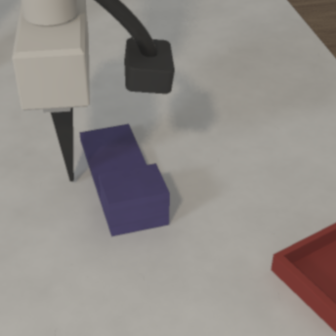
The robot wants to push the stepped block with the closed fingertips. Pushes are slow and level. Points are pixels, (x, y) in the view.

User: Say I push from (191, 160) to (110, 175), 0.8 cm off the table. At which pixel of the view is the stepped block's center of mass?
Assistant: (126, 183)

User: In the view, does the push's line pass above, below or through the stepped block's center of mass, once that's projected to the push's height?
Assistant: Above it

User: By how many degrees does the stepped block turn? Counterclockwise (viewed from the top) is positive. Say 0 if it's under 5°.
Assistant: 31
